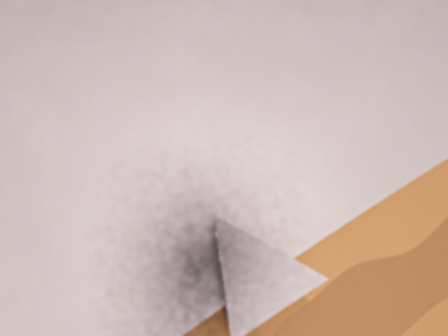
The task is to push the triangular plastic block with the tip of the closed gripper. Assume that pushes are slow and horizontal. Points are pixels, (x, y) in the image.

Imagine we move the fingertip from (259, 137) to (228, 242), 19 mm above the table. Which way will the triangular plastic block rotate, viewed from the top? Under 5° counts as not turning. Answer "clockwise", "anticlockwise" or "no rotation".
anticlockwise

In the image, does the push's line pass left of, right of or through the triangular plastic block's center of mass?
Left of it

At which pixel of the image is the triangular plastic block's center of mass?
(255, 275)
